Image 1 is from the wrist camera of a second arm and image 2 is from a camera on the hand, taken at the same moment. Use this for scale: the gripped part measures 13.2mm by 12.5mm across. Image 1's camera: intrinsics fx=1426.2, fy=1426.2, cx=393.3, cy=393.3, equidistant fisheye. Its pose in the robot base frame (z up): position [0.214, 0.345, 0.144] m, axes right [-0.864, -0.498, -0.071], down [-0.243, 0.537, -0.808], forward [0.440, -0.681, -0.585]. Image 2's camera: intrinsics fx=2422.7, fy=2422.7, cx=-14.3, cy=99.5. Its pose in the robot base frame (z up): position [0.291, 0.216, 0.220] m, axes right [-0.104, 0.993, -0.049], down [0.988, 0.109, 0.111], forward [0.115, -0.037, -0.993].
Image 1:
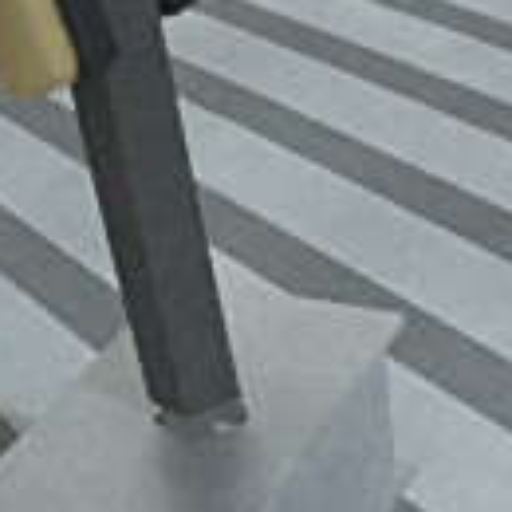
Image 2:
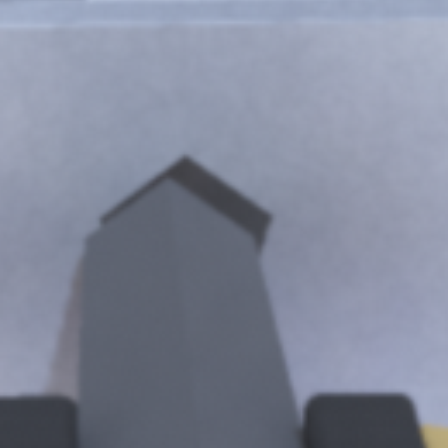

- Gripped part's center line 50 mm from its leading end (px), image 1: (119, 51)
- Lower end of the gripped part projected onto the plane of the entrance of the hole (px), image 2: (168, 258)
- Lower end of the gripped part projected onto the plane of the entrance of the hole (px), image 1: (200, 403)

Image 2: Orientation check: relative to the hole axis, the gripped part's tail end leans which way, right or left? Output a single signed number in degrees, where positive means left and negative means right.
0

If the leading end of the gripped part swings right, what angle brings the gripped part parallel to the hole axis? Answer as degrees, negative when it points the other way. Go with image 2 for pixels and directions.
0
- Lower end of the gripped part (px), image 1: (198, 390)

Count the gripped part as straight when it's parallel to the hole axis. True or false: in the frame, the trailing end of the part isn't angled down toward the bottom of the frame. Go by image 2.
False

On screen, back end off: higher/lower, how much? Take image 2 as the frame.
Lower, 3°
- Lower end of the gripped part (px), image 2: (169, 264)
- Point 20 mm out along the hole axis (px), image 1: (180, 287)

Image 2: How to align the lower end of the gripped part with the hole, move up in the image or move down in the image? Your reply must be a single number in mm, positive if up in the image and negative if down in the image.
1.1

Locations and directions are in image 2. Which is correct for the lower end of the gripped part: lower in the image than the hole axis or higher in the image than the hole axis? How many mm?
Lower, 1.1 mm
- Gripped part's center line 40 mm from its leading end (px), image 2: (184, 416)
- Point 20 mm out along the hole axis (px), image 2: (195, 293)
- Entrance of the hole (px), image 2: (186, 245)
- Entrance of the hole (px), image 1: (202, 411)

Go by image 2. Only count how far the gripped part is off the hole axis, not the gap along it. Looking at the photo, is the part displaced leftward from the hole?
Yes

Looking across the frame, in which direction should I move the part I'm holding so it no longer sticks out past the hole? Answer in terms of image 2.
To the right.
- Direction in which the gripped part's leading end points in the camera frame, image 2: [0.05, -0.17, 0.98]
